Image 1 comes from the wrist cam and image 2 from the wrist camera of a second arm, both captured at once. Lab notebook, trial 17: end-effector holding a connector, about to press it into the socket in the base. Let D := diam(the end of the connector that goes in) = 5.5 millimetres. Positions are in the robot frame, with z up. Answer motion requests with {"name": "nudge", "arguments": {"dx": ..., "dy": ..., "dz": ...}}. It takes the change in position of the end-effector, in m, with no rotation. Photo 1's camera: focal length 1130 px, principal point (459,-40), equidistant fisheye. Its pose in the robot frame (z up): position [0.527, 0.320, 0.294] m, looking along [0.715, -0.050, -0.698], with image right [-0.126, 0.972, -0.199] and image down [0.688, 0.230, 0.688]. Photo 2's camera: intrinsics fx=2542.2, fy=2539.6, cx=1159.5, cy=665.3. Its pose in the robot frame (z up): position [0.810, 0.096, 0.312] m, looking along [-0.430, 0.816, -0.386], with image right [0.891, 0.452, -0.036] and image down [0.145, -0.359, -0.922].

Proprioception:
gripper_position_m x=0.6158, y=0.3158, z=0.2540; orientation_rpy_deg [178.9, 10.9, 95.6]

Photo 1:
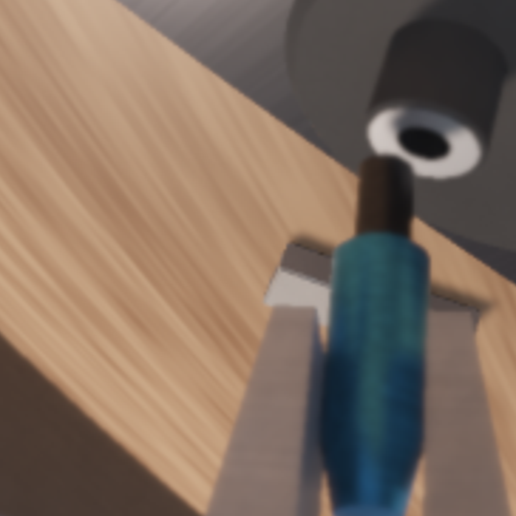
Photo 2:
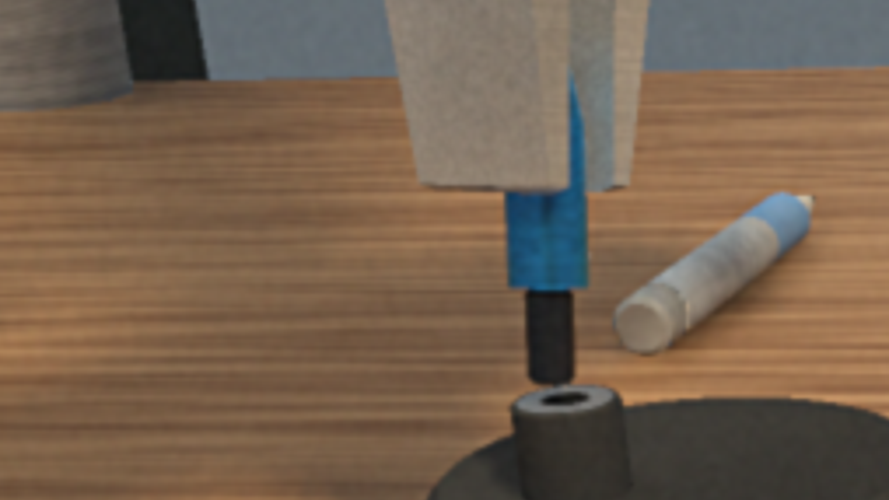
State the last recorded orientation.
[178.9, 10.9, 95.6]
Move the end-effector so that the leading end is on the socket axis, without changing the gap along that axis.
{"name": "nudge", "arguments": {"dx": -0.0009, "dy": 0.0030, "dz": 0.0000}}
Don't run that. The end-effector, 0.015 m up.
{"name": "nudge", "arguments": {"dx": 0.0000, "dy": 0.0000, "dz": 0.0150}}
